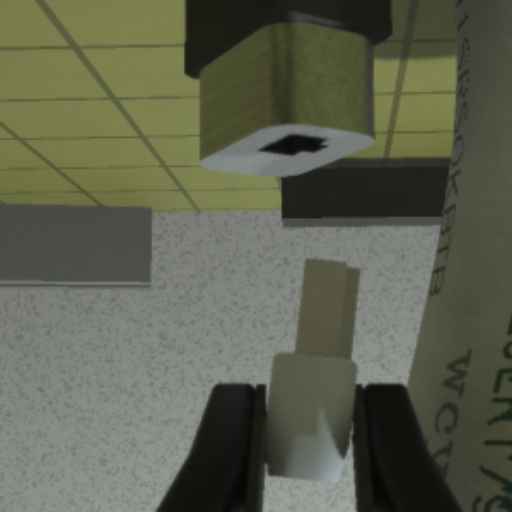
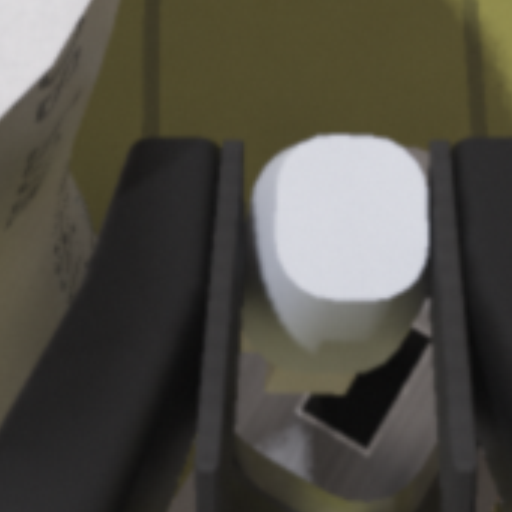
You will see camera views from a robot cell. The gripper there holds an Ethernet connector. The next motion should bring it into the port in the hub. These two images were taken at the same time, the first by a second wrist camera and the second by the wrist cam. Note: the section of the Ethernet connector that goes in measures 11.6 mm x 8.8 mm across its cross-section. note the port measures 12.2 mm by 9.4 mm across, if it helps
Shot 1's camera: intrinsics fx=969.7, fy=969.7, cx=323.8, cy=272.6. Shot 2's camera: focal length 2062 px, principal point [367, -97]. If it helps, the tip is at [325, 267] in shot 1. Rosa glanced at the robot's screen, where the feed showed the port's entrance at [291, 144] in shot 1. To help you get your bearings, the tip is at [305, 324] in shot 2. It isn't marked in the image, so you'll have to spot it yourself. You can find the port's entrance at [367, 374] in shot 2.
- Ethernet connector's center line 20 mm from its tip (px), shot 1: [312, 391]
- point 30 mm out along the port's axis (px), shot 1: [293, 326]
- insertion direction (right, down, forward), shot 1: [-0.01, -0.99, 0.13]
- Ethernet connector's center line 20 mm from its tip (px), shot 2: [330, 265]
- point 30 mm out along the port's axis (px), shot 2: [368, 271]
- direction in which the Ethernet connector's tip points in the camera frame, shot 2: [-0.12, 0.41, 0.90]
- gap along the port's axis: 0.0207 m
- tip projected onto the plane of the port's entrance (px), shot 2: [310, 390]
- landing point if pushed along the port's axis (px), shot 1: [324, 142]
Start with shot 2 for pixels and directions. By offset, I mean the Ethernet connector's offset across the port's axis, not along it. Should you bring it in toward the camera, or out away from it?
Out away from it
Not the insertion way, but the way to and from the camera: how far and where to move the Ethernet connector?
1.4 mm farther from the camera
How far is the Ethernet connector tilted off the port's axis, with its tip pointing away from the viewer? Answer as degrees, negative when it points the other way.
4
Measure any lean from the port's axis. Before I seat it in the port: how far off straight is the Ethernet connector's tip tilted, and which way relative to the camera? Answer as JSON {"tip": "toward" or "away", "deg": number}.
{"tip": "away", "deg": 4}
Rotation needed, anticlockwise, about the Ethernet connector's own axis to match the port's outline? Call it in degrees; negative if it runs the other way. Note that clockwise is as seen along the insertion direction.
-31
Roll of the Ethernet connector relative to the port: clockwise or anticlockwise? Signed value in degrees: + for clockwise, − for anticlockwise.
-31
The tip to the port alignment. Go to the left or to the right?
right
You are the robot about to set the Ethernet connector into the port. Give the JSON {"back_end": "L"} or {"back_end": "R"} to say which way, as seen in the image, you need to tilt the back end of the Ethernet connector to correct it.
{"back_end": "L"}
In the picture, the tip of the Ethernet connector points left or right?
left
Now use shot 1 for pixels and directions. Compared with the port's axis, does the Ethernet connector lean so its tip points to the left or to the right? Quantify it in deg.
7° right
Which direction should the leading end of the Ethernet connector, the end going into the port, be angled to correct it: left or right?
left
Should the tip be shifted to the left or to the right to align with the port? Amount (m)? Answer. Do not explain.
0.0053 m left
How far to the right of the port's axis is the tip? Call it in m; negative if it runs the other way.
0.0053
